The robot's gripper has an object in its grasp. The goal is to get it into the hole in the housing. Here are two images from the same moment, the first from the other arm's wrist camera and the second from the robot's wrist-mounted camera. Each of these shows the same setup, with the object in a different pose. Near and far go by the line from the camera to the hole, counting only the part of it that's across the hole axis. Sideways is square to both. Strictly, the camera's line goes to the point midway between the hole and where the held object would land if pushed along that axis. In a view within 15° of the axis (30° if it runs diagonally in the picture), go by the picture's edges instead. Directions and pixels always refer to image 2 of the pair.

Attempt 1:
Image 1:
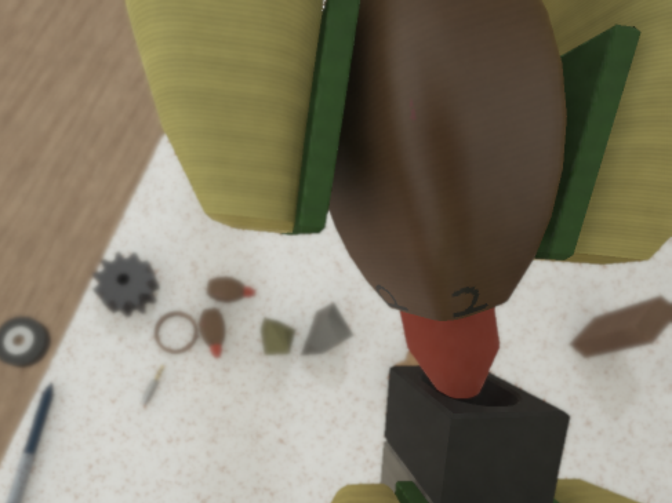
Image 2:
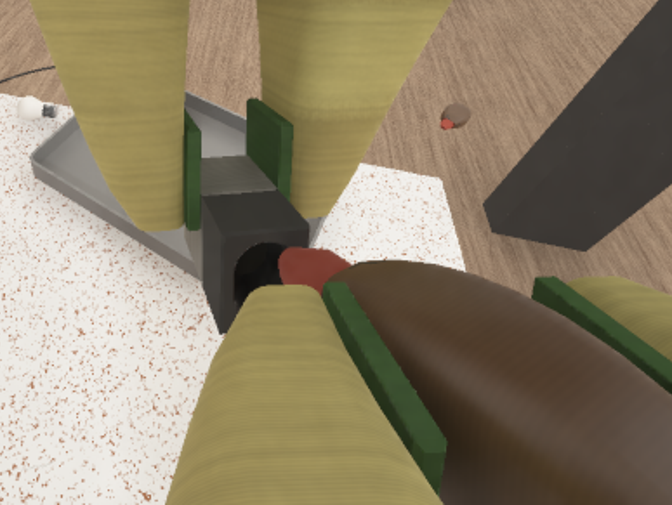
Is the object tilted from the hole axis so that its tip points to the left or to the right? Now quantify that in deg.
14 degrees left

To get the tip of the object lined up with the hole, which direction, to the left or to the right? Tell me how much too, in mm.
4.1 mm left
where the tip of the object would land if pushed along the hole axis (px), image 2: (286, 260)

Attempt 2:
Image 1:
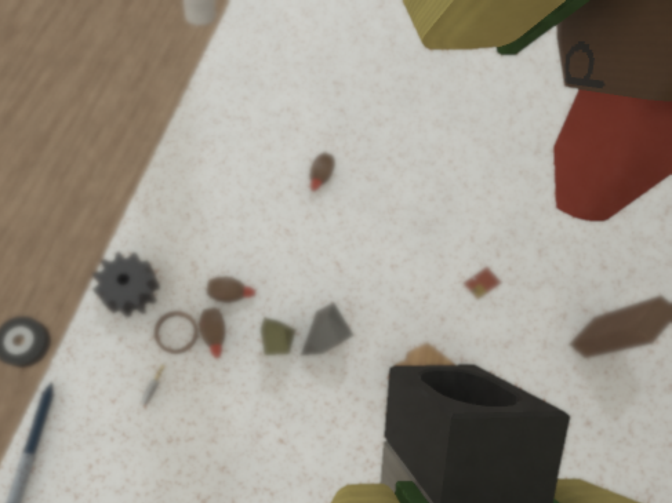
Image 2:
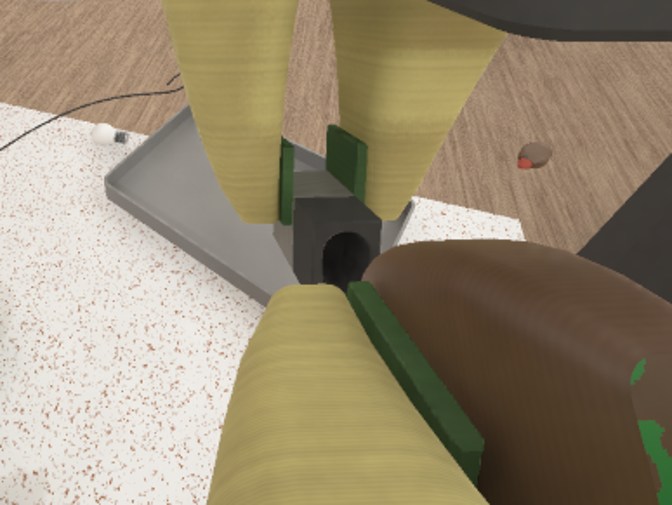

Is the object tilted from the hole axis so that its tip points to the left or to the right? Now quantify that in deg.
15 degrees left

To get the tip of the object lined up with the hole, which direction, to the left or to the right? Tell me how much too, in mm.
3.4 mm right
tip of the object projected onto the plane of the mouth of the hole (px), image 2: (309, 244)

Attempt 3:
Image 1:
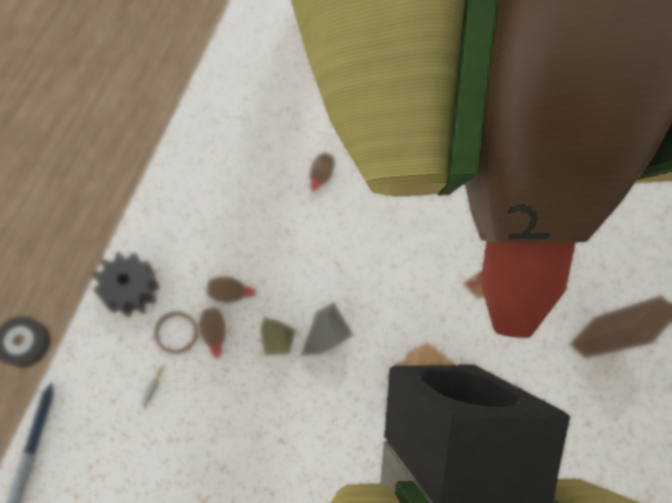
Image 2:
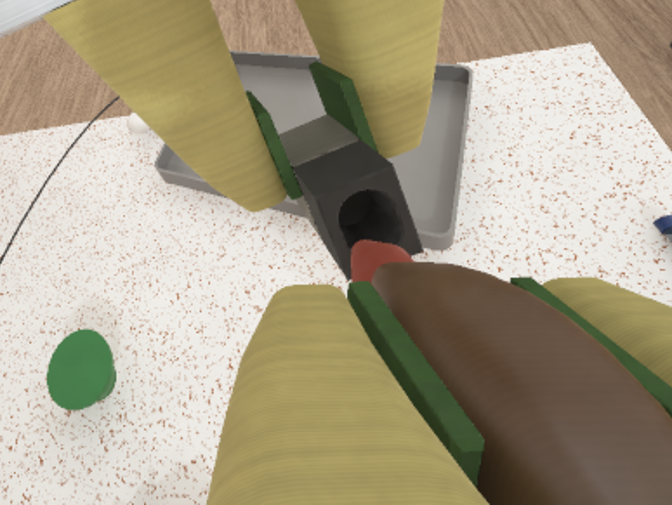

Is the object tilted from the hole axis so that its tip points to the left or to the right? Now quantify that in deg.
0 degrees

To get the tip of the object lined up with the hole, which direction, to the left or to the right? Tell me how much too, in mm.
3.5 mm right
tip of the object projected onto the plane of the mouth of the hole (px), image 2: (344, 230)

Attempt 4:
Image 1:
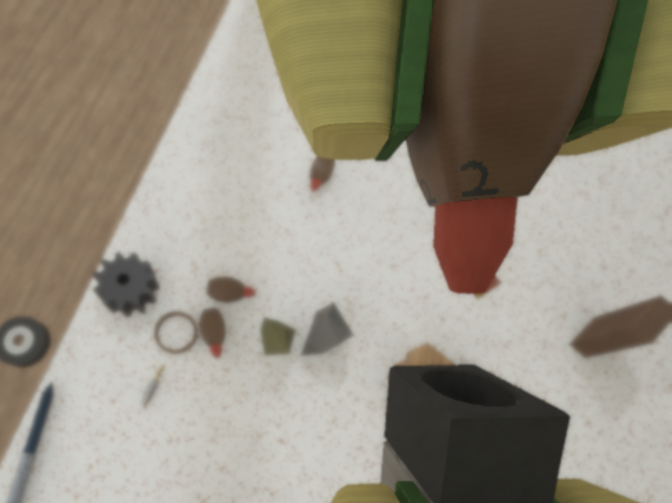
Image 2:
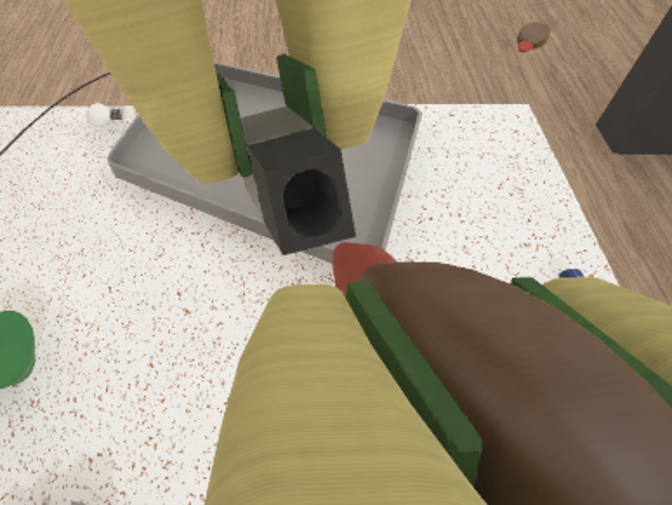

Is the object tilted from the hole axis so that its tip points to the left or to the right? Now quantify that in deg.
3 degrees left
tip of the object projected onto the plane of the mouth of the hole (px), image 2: (313, 218)
